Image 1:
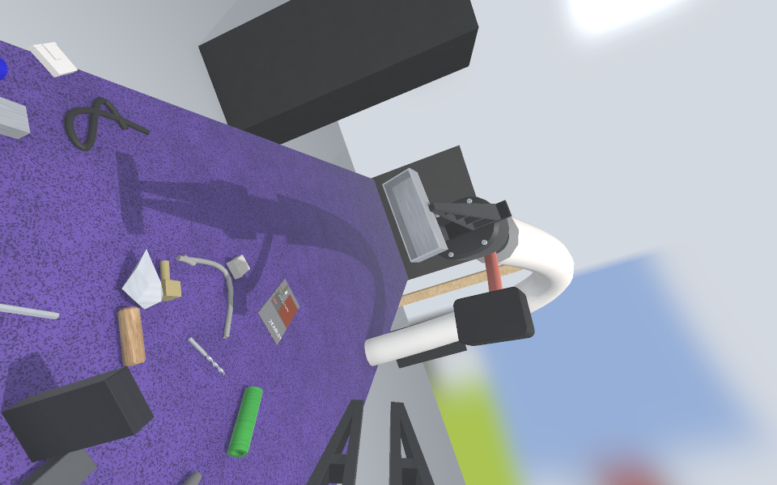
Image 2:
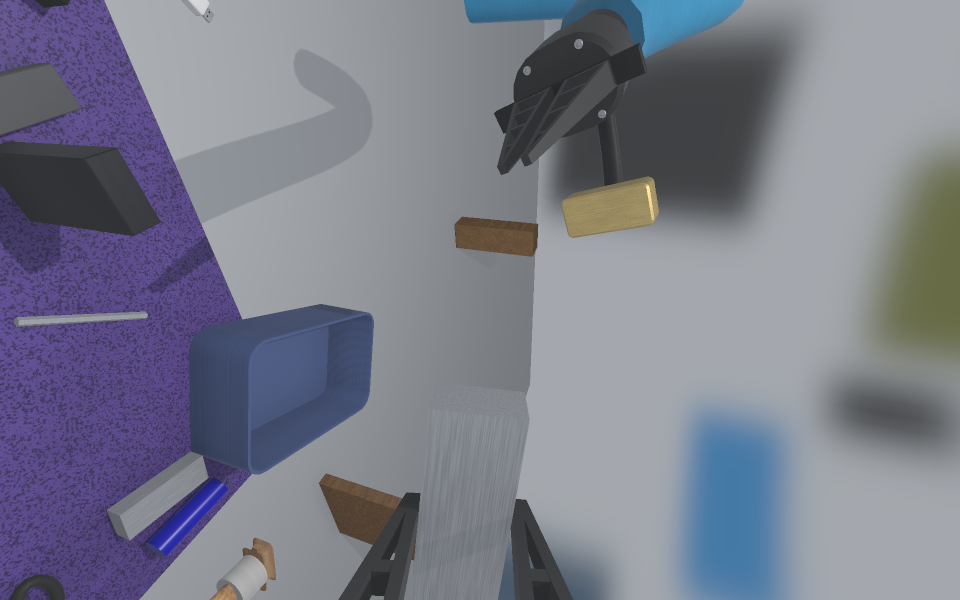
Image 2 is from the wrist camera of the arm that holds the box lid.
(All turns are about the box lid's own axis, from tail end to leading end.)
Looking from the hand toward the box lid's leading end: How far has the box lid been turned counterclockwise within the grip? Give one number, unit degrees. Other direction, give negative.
-3.4
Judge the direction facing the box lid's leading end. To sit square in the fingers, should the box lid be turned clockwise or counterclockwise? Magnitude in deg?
clockwise, 3.4°
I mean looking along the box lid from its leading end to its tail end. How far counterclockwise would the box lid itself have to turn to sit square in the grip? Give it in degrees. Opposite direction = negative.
-3.4
